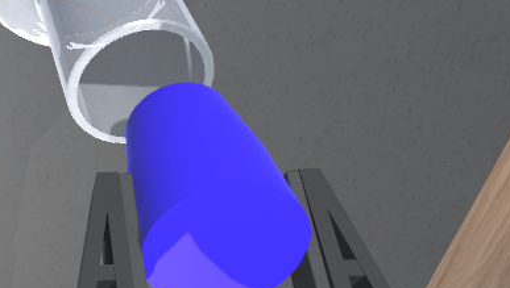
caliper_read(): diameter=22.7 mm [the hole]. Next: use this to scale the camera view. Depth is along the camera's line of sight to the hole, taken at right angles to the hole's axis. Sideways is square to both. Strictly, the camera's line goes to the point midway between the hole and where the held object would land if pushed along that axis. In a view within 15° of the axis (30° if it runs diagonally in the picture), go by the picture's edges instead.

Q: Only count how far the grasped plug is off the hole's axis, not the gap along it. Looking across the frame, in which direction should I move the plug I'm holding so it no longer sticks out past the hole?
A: To the left.
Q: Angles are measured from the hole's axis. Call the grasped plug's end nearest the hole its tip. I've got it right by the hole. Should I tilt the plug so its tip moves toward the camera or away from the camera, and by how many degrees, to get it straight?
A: Tip toward the camera, 7°
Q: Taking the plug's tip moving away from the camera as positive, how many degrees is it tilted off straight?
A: 7°
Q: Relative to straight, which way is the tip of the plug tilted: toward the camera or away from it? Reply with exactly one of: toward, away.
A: away
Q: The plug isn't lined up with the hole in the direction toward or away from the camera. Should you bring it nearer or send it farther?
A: Nearer
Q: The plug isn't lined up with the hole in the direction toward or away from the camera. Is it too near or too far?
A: Too far
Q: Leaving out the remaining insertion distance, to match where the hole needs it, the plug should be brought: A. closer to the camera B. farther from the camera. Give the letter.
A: A
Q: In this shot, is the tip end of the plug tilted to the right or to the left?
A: It's tilted to the right.
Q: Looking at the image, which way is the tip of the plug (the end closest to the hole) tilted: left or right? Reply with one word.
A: right
